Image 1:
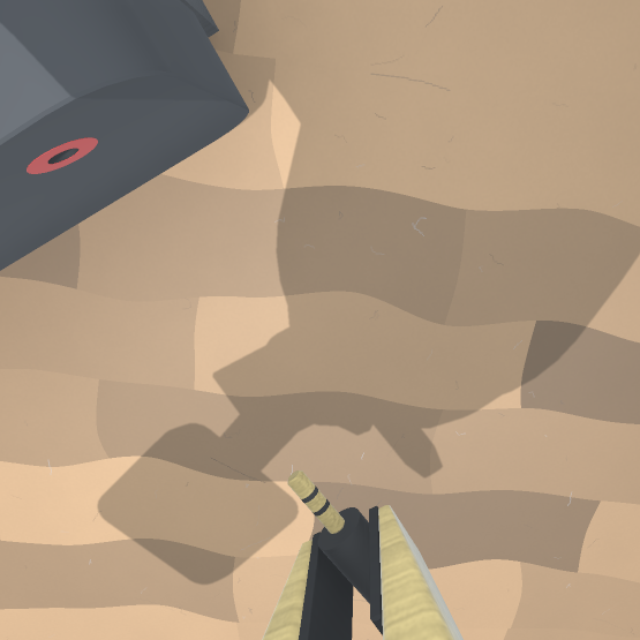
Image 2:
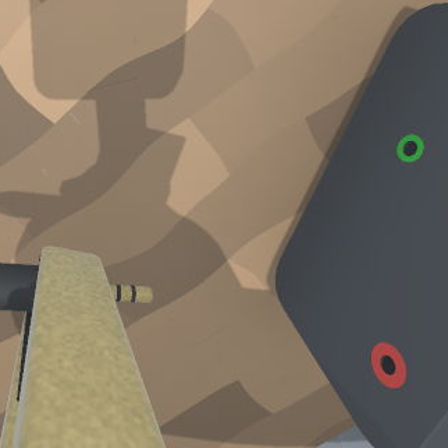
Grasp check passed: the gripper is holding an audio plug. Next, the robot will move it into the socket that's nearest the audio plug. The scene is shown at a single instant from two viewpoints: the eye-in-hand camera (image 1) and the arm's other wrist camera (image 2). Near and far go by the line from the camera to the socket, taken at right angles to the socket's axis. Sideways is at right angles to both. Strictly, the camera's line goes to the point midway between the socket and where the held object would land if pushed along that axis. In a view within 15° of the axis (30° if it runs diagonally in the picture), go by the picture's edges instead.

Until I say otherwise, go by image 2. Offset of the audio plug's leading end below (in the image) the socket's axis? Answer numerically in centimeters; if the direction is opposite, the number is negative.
-0.6
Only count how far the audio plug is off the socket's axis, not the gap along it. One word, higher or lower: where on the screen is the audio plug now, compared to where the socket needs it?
higher
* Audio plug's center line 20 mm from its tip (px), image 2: [67, 289]
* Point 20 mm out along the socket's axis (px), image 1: [157, 286]
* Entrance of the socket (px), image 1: [63, 155]
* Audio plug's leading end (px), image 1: [293, 475]
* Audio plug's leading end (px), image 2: [151, 294]
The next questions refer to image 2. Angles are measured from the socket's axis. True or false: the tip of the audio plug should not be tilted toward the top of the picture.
True
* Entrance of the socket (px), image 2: [387, 364]
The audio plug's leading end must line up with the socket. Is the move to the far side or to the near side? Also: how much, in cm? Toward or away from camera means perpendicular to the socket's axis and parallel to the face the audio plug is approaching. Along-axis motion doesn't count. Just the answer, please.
0.2 cm to the near side
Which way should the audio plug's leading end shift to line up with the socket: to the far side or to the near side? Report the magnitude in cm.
0.2 cm to the near side
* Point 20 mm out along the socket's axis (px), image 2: [313, 351]
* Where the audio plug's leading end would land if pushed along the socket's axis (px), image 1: [71, 165]
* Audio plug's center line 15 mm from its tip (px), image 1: [341, 531]
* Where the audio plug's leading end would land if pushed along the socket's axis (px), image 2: [376, 337]
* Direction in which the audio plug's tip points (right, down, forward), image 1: [-0.57, -0.78, -0.26]
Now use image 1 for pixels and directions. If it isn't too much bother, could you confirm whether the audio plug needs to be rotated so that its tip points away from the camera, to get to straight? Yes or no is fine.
No
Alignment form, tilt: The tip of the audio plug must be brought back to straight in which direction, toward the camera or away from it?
The tip must be brought back 5° toward the camera.
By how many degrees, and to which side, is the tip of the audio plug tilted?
5° to the left
